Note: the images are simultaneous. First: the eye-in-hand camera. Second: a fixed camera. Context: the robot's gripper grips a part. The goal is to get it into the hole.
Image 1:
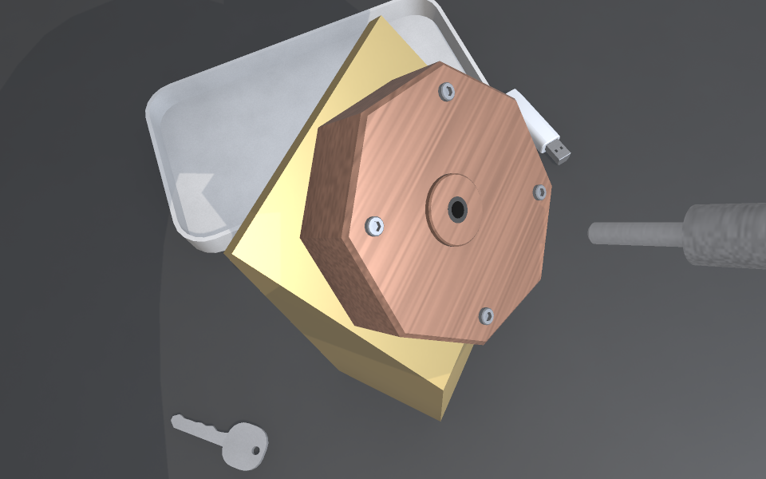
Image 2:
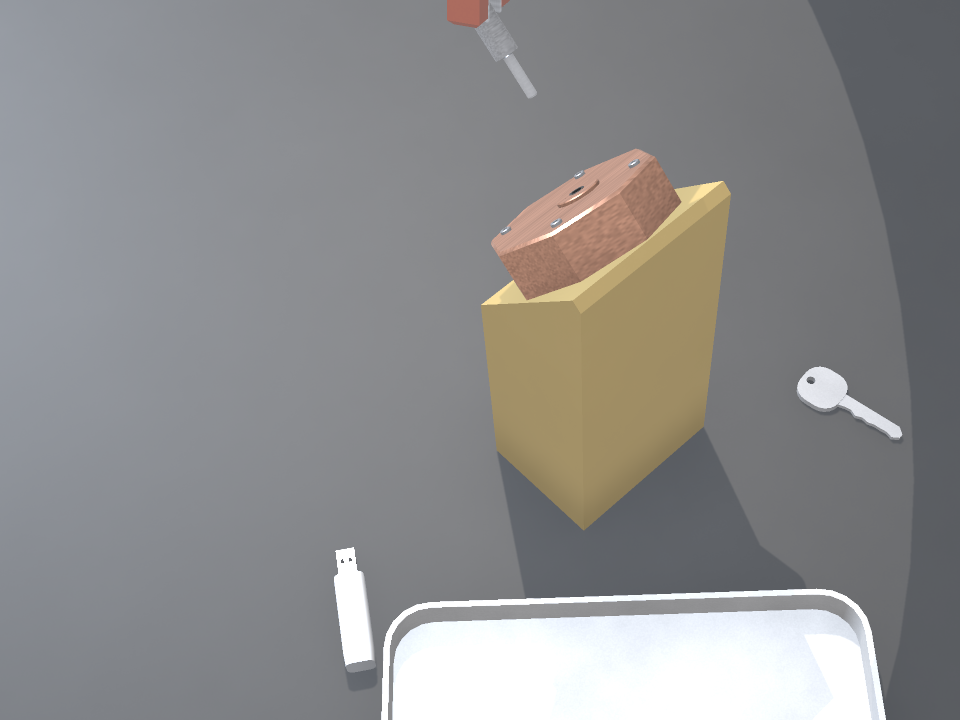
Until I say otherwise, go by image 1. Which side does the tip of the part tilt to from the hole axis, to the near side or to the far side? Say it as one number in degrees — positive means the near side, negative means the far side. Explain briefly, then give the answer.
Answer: Tip at (591, 233)
20 mm back along its center line: (709, 235)
If it were straight, that would be at (707, 232)
The difference has a component of 1.9 px to the far side
At about 2.98 px/mm, that's 1.9 / 2.98 = 0.6 mm
Its rear end leans asin(0.6 / 20) = 2° that way, so its tip points to the near side
Final answer: +2

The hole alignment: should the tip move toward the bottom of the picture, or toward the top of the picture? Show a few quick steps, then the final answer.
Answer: Tip at (591, 233), hole at (457, 209)
Gap along the axis ≈ 37.5 mm
Pushed straight in, it lands at (452, 234)
Its miss has a component of 24.2 px toward the bottom of the picture
Scale that way ≈ 4.13 px/mm
Offset = 24.2 / 4.13 = 5.9 mm
Final answer: up

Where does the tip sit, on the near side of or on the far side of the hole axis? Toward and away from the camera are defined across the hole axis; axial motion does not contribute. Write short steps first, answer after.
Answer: Image 1: tip at (591, 233), hole at (457, 209)
Image 2: tip at (533, 96), hole at (576, 190)
Let g be the gap along the axis, d the offset away from image 1's camera, and s the offset downward in image 1
s ≈ 5.9 mm
In image 1 it looks 24.3 mm out along the axis: 0.69 g + 0.72 d - 0.02 s = 24.3
In image 2 it looks 37.6 mm out along the axis: 0.98 g + 0.09 d + 0.17 s = 37.6
Solving: g = 37.5 mm, d = -2.1 mm
Final answer: near side
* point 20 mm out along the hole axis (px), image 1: (522, 205)
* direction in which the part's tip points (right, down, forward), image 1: [-0.61, -0.02, 0.79]
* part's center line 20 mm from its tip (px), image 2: (504, 49)
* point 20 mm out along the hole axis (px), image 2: (548, 145)
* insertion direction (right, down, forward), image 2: [0.53, 0.81, 0.25]
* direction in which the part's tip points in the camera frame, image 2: [0.54, 0.81, 0.22]
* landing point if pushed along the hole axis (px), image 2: (585, 182)

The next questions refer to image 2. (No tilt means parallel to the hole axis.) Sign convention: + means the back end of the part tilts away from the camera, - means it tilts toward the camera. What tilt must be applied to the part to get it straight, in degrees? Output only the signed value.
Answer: -2

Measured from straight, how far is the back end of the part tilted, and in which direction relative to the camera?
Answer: 2°, away from the camera
